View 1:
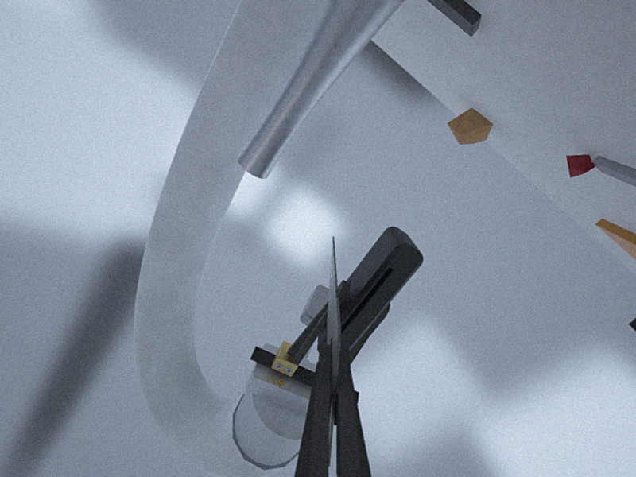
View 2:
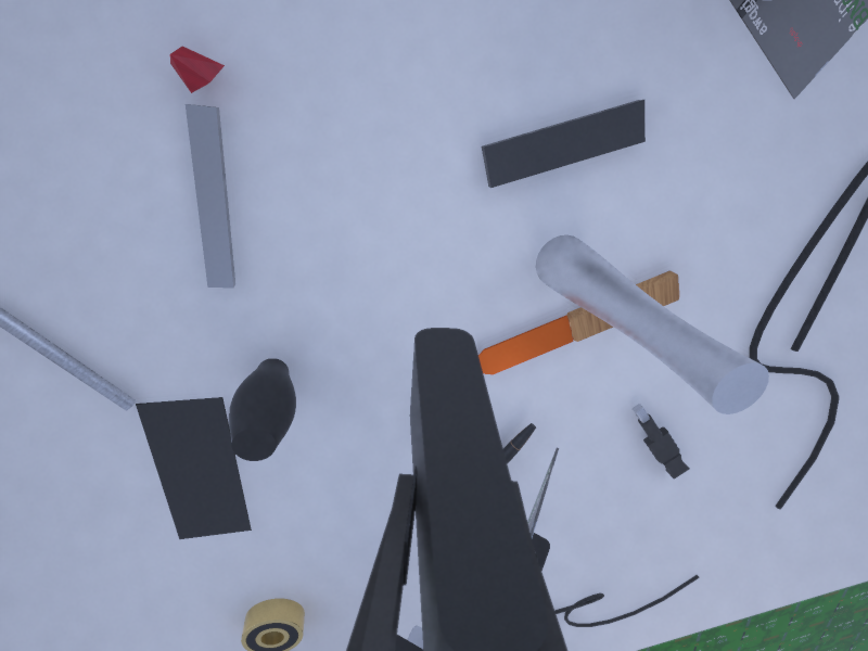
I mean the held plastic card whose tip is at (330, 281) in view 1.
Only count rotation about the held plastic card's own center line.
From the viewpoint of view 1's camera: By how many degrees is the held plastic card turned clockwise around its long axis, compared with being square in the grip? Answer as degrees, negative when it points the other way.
0
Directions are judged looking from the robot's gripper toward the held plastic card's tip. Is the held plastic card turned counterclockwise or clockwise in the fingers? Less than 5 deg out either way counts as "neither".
neither
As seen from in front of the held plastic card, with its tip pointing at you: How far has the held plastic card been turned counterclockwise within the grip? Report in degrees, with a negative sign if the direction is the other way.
0
